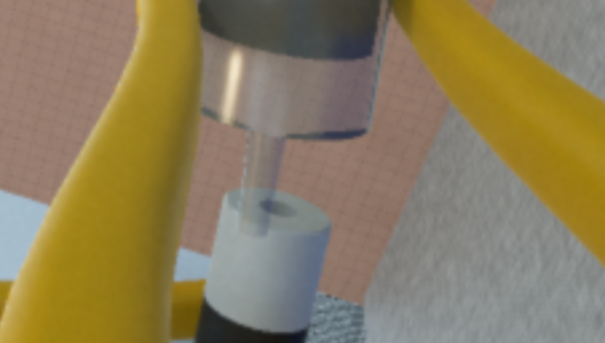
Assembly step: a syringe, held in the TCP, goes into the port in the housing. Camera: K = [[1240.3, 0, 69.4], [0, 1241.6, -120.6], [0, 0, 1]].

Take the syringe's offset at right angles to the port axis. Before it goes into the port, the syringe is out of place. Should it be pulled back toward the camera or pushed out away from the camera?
Pushed out

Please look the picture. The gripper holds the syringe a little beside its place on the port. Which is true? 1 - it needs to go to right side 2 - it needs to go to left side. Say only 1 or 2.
1

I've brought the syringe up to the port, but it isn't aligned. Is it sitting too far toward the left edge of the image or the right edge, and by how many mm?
The left edge, 3 mm

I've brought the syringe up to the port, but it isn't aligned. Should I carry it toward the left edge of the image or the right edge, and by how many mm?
The right edge, 3 mm

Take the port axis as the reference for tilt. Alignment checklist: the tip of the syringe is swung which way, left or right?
right
